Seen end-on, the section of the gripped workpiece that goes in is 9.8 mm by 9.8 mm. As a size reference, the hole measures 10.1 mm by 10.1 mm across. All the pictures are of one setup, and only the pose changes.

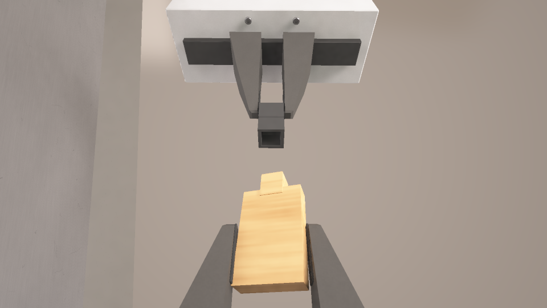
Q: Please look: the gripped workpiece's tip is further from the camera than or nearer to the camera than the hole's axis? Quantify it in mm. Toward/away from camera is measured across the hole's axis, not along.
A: Nearer, 1.8 mm
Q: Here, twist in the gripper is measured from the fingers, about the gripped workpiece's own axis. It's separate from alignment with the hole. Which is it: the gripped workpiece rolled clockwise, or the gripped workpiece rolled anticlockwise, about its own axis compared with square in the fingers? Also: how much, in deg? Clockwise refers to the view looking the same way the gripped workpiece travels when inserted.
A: Anticlockwise, 17°
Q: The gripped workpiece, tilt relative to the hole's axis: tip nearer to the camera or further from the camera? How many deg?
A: 0°
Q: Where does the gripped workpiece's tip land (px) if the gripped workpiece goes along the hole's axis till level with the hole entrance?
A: (275, 136)

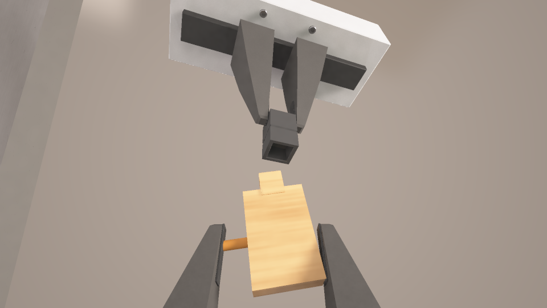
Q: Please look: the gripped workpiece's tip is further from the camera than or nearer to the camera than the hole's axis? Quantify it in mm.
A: Further, 3.3 mm
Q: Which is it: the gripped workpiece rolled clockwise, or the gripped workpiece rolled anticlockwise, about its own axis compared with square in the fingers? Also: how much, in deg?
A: 0°
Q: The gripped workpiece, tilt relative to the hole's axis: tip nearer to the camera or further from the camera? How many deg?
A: Nearer, 2°
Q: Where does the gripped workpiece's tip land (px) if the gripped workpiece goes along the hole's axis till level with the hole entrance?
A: (269, 157)

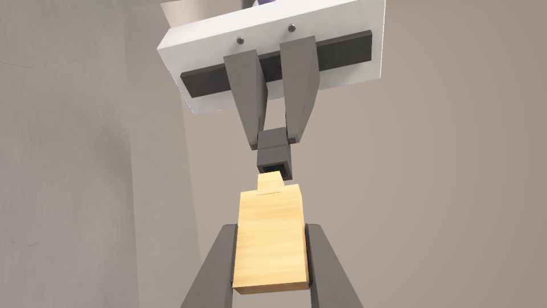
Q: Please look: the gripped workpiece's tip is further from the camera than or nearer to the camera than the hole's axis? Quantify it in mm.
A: Further, 0.9 mm
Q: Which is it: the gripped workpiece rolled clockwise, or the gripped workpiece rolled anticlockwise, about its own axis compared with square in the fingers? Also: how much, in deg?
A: Anticlockwise, 14°
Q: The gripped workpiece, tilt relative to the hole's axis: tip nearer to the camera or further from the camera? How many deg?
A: Nearer, 1°
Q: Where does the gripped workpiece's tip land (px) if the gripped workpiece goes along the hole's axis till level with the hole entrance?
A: (271, 174)

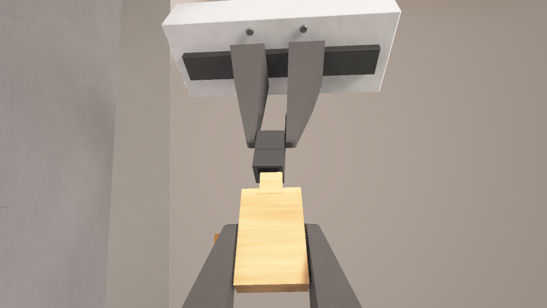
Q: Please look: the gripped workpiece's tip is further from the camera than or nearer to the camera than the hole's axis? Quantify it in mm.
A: Nearer, 2.0 mm
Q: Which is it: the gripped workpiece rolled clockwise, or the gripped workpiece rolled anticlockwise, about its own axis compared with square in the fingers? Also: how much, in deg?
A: Anticlockwise, 3°
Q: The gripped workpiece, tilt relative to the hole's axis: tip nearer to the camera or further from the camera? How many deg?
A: Further, 3°
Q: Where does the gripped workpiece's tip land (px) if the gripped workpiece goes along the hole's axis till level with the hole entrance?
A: (272, 172)

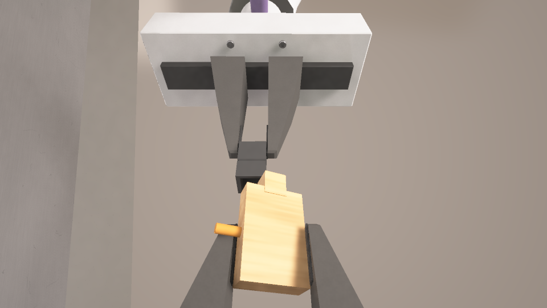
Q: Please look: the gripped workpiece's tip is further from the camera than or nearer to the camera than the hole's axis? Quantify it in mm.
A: Nearer, 7.1 mm
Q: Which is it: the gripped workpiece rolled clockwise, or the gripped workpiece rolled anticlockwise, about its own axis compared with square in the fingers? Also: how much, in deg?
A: Clockwise, 22°
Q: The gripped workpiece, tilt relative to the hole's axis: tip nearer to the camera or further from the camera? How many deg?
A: 0°
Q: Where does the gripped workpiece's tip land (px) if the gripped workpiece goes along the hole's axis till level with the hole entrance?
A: (271, 176)

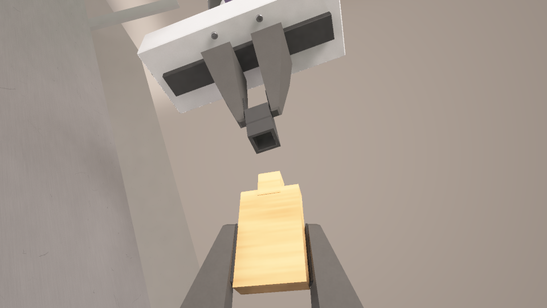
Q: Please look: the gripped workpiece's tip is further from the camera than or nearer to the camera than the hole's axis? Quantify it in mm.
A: Nearer, 0.1 mm
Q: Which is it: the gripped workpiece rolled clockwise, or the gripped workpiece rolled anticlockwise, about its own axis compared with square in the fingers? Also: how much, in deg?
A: Anticlockwise, 14°
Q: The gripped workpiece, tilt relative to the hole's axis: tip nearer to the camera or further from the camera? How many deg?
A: Nearer, 1°
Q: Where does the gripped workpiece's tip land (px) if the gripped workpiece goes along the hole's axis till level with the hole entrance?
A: (264, 141)

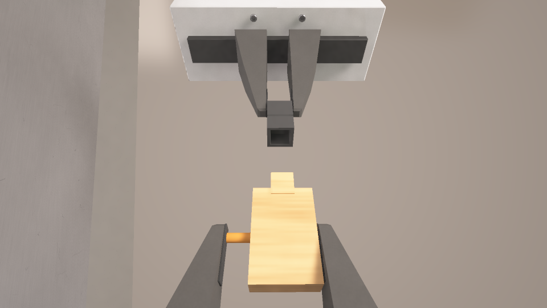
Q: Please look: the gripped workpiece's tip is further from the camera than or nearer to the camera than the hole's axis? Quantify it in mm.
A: 0.0 mm
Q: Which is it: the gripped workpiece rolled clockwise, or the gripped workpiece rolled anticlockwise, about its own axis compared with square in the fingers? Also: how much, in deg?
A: 0°
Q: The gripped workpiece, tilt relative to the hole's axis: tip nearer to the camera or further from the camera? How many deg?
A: 0°
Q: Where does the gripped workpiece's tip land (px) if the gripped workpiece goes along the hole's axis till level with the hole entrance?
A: (280, 137)

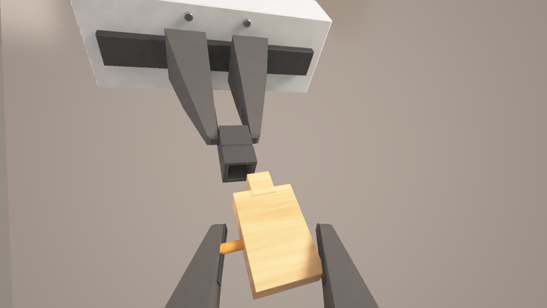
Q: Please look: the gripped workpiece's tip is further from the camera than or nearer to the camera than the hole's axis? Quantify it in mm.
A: Further, 5.1 mm
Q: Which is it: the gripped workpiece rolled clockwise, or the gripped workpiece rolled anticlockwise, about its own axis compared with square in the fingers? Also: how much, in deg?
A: Clockwise, 9°
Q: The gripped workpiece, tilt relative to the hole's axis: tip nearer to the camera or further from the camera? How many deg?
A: Further, 1°
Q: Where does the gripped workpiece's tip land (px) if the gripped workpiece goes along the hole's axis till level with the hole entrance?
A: (255, 175)
